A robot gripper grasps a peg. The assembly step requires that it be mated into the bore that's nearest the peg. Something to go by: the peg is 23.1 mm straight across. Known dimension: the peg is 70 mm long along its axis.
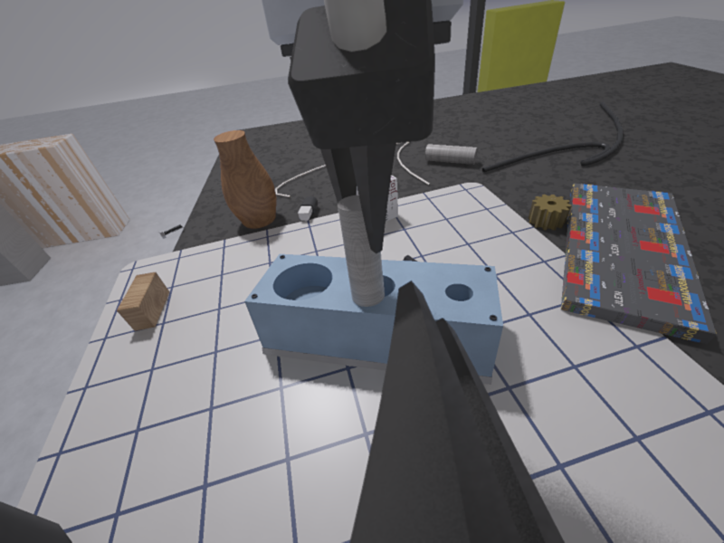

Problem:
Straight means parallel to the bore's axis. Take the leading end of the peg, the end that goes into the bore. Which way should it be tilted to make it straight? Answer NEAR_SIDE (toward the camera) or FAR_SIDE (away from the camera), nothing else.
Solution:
FAR_SIDE
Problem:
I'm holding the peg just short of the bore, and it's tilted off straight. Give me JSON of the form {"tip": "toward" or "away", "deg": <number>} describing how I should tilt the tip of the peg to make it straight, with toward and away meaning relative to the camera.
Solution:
{"tip": "away", "deg": 2.0}
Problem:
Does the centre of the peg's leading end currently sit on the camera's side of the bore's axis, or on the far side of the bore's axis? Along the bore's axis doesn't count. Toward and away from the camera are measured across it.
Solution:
camera's side
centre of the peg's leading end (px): (368, 295)
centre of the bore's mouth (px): (376, 285)
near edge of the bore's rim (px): (378, 298)
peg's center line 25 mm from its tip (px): (364, 266)
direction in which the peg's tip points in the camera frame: [0.10, 0.82, 0.57]
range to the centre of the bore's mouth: 24.5 cm
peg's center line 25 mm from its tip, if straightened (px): (365, 266)
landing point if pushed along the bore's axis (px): (368, 296)
